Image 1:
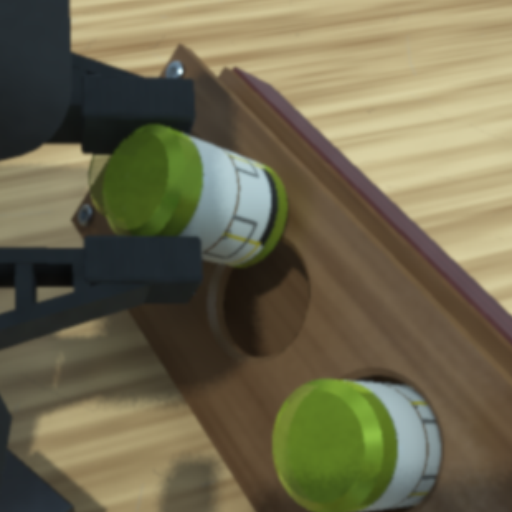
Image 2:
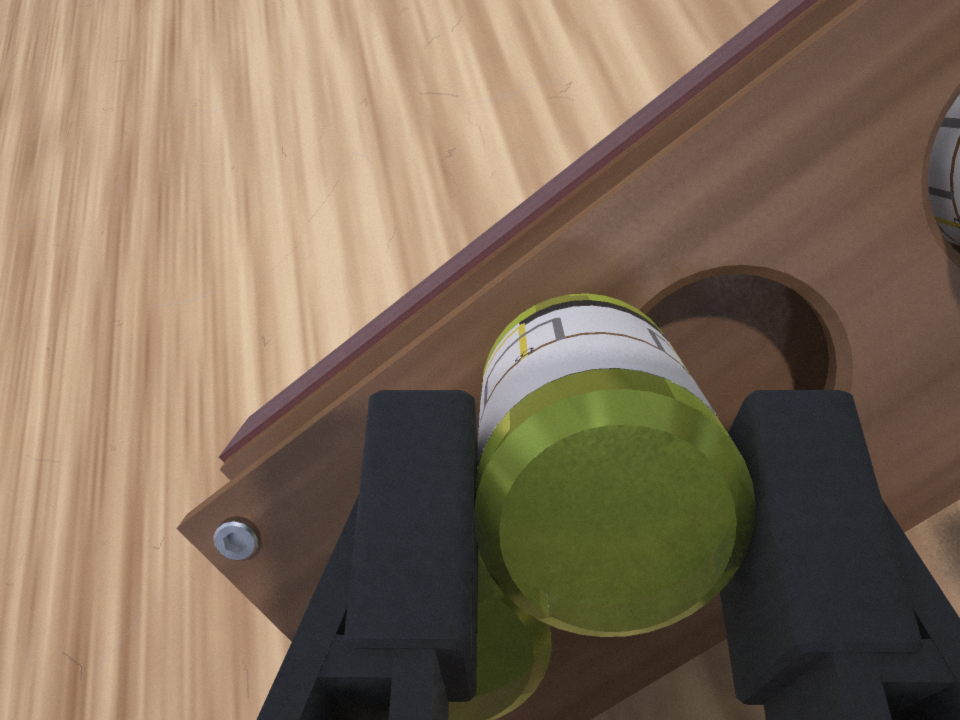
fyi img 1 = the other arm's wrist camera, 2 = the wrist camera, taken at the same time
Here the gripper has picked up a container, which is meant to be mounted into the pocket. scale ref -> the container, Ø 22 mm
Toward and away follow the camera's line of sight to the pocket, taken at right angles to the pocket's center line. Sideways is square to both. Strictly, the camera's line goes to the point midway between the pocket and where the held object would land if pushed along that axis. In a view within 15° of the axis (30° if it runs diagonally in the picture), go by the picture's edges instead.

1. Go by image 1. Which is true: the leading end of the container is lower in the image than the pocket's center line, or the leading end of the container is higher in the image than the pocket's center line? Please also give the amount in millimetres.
Higher, 16 mm

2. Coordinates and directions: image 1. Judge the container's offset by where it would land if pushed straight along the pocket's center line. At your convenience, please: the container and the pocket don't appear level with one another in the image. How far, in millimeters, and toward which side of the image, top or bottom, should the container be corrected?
Toward the bottom, 16 mm

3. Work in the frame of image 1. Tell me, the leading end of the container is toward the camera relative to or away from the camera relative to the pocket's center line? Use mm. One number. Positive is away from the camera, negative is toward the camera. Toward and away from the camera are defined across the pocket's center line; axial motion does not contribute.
7

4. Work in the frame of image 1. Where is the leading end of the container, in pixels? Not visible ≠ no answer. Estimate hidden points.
(251, 217)

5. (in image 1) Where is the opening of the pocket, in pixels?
(255, 296)

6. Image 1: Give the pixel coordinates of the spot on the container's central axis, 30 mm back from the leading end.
(146, 184)

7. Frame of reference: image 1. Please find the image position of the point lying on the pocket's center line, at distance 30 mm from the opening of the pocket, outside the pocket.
(148, 275)

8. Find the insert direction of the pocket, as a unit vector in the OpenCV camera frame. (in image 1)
[0.68, 0.13, 0.72]

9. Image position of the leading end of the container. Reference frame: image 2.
(578, 382)

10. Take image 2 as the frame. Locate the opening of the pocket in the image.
(729, 384)

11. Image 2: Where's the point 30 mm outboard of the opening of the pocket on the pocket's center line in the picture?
(829, 516)

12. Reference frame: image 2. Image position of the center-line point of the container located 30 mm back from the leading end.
(612, 513)

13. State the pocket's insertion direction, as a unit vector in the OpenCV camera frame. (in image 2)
[0.02, -0.32, 0.95]

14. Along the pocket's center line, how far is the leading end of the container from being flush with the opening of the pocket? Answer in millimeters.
0 mm

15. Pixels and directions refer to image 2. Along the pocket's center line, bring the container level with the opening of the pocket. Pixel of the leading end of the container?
(578, 382)

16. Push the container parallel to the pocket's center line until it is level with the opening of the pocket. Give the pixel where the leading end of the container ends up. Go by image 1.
(252, 217)
